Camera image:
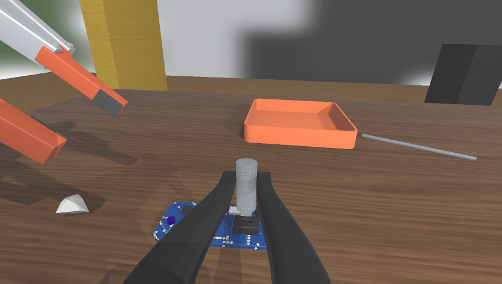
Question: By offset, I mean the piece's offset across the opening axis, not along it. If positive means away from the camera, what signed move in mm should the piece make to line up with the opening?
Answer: +17 mm
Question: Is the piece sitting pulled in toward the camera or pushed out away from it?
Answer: Pulled in toward the camera, 17 mm.
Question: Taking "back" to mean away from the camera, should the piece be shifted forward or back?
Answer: back
